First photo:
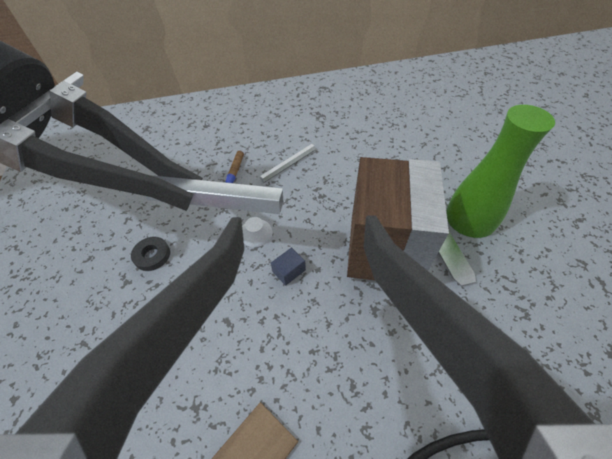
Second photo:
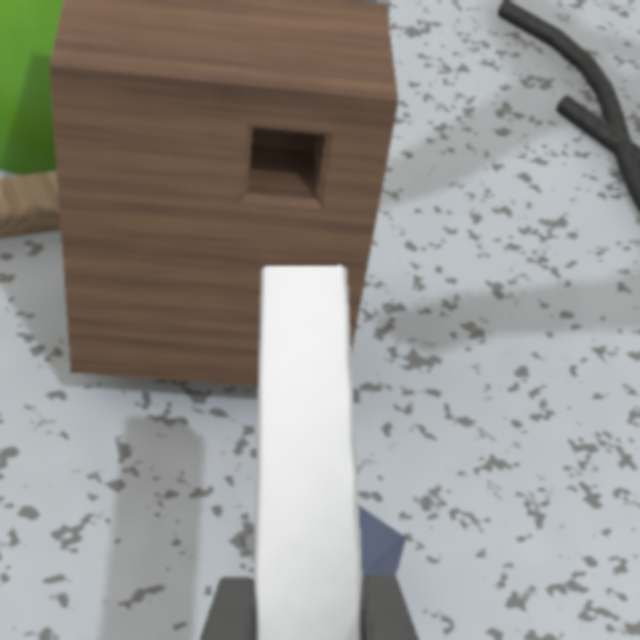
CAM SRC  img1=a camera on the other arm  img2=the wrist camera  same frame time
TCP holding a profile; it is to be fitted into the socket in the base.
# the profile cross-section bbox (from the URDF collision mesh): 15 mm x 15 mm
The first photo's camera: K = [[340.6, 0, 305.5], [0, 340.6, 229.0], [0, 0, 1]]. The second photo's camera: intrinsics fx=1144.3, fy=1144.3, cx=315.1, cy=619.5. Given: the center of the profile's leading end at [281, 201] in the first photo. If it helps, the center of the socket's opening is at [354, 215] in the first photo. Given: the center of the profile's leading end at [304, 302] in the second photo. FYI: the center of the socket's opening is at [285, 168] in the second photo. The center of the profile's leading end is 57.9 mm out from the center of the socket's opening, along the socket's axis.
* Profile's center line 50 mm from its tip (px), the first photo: [219, 195]

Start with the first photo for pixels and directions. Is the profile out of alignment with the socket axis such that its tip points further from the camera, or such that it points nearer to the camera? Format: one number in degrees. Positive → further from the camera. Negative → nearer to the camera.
0
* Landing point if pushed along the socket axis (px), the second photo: [299, 122]

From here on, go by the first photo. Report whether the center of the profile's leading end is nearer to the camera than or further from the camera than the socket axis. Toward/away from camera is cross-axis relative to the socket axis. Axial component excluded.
Nearer

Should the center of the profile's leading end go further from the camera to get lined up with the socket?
Yes

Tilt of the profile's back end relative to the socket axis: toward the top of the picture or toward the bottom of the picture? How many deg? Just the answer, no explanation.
Up, 1 degree
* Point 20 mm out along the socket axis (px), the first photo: [329, 213]
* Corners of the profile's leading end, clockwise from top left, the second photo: [260, 267], [347, 266], [345, 334], [263, 335]
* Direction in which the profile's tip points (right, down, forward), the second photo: [-0.01, -0.81, 0.59]
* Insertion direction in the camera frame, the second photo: [-0.02, -0.81, 0.59]

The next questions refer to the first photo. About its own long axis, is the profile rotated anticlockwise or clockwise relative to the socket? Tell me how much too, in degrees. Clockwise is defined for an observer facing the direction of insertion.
Anticlockwise, 7 degrees

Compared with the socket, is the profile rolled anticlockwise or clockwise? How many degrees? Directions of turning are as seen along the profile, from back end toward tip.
Anticlockwise, 7 degrees

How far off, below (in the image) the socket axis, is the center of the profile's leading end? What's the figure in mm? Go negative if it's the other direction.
-5

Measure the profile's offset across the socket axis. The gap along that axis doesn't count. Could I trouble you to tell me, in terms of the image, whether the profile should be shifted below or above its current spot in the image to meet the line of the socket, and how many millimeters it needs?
Below, 5 mm
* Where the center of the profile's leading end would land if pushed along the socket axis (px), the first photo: [355, 208]
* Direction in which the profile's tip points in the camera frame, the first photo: [0.99, 0.11, -0.11]
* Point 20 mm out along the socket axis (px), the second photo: [286, 224]
